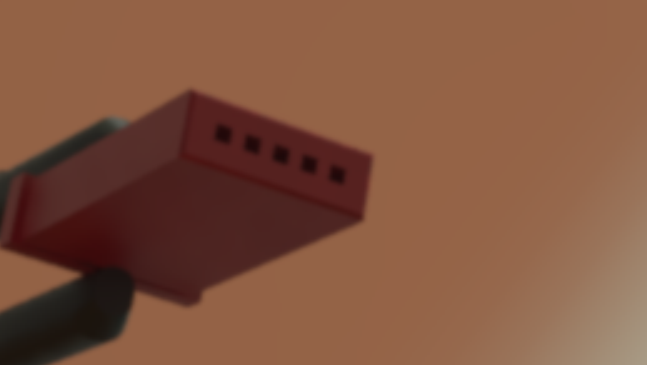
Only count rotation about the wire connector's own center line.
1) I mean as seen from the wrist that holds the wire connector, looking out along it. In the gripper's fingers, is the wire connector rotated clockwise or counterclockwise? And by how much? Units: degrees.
counterclockwise, 5°

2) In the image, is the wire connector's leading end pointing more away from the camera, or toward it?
toward

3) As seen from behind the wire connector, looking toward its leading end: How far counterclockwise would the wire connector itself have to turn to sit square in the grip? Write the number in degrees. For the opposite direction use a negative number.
-5

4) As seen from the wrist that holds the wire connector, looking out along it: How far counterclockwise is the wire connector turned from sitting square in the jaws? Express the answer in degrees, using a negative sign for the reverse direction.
5

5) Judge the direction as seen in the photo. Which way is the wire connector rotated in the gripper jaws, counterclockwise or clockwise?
clockwise
